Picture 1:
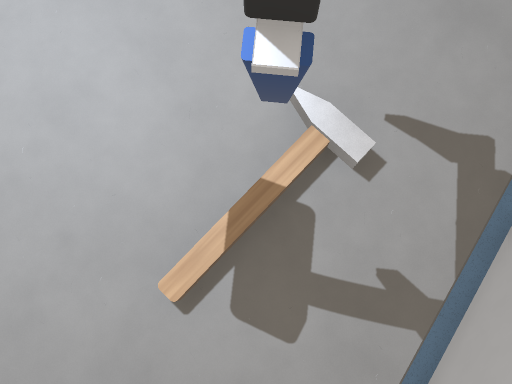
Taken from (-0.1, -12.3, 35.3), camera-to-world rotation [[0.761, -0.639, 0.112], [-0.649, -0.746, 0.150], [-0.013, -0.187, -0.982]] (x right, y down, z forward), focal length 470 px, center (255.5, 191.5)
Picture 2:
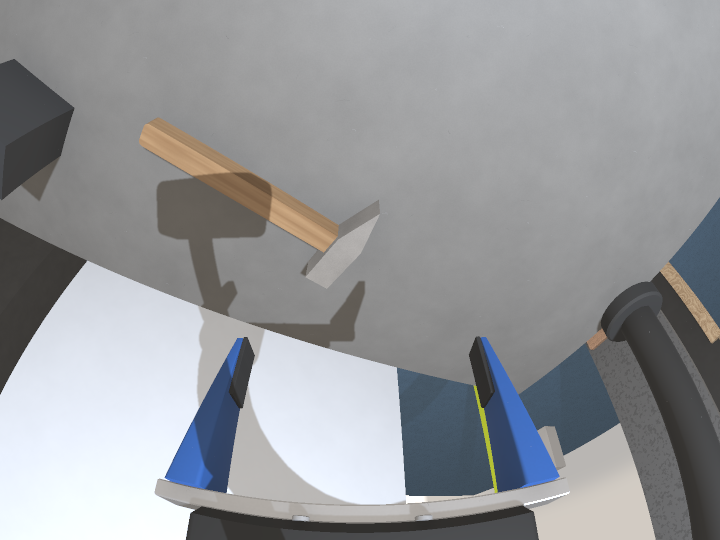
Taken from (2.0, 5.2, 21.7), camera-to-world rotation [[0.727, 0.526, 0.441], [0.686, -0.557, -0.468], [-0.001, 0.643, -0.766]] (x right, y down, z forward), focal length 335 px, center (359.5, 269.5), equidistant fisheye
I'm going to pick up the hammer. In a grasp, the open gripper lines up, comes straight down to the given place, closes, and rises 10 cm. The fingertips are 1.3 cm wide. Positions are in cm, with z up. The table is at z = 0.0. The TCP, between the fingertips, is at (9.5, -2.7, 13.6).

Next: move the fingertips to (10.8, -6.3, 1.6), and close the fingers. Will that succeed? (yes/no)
yes
